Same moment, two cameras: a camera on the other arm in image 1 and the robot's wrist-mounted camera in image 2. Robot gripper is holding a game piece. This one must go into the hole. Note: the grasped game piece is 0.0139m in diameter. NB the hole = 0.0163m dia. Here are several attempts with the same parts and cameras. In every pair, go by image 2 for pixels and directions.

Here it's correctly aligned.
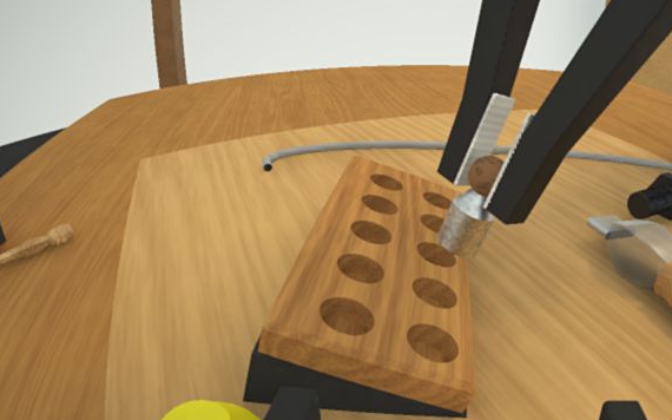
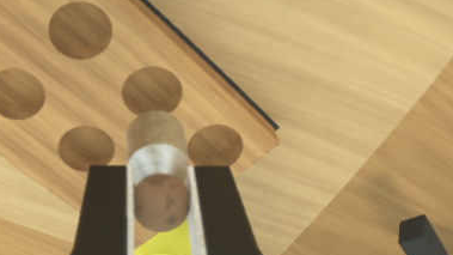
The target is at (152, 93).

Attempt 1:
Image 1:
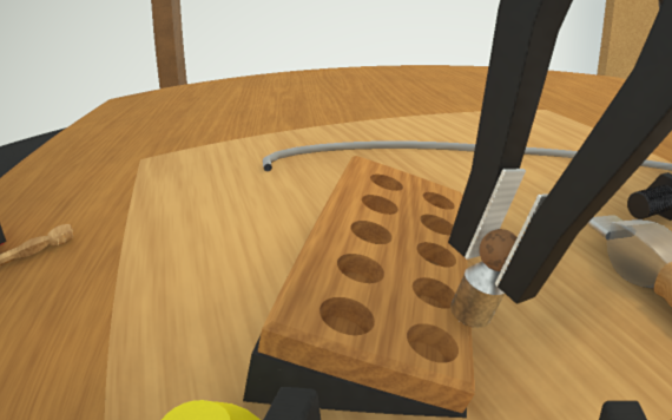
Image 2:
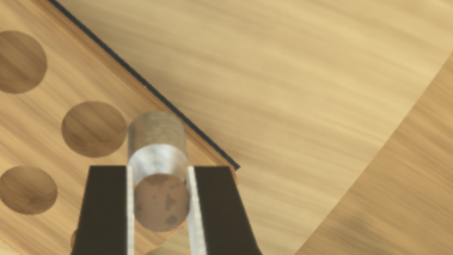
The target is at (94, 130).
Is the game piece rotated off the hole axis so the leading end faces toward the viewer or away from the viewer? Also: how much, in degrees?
toward, 3.7 deg
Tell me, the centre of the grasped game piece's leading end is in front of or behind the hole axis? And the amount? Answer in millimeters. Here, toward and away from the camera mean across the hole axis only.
in front, 0.6 mm
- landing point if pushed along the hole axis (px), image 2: (155, 127)
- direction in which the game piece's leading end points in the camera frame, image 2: [-0.01, -0.57, 0.82]

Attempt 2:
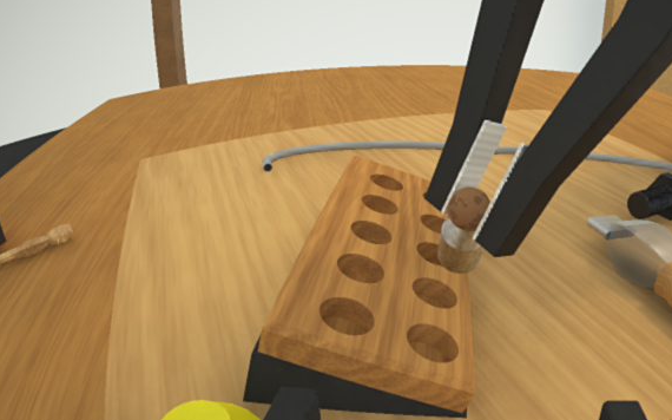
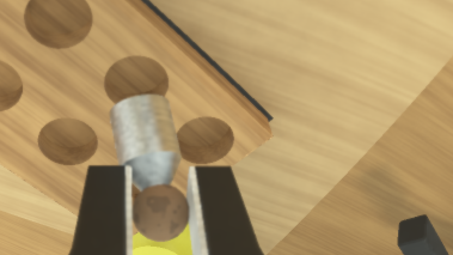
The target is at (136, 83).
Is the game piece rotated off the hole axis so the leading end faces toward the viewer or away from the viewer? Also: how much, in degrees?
toward, 30.8 deg
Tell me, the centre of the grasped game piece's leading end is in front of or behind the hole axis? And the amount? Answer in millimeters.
in front, 3.3 mm
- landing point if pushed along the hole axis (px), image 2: (137, 72)
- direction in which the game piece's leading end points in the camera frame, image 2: [-0.18, -0.91, 0.37]

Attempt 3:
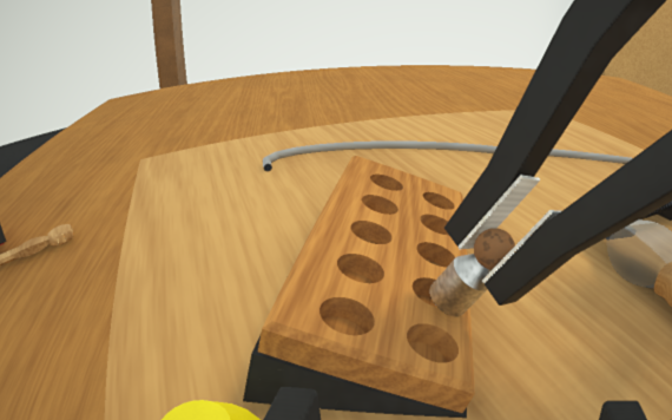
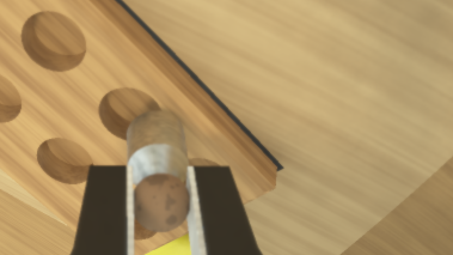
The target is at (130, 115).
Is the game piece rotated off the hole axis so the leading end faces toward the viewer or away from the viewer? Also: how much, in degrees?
away, 7.4 deg
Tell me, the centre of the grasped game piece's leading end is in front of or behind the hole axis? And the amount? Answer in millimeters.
behind, 0.4 mm
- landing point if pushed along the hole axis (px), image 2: (157, 126)
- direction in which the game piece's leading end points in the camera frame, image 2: [-0.01, -0.57, 0.82]

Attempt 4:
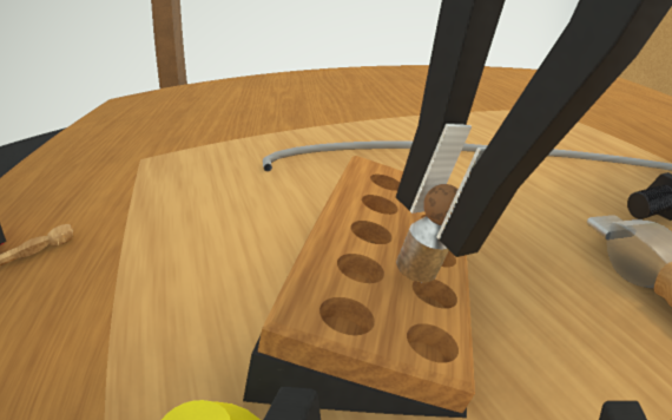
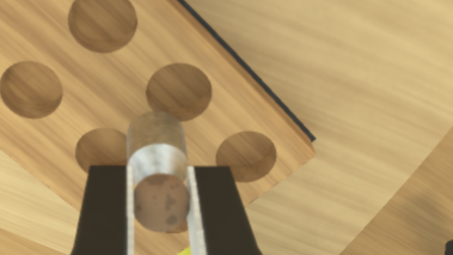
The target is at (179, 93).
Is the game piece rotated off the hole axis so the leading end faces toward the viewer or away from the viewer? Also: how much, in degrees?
toward, 3.6 deg
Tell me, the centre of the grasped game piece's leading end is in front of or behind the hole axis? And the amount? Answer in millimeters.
behind, 7.3 mm
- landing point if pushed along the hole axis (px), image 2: (155, 119)
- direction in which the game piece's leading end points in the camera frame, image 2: [-0.01, -0.57, 0.82]
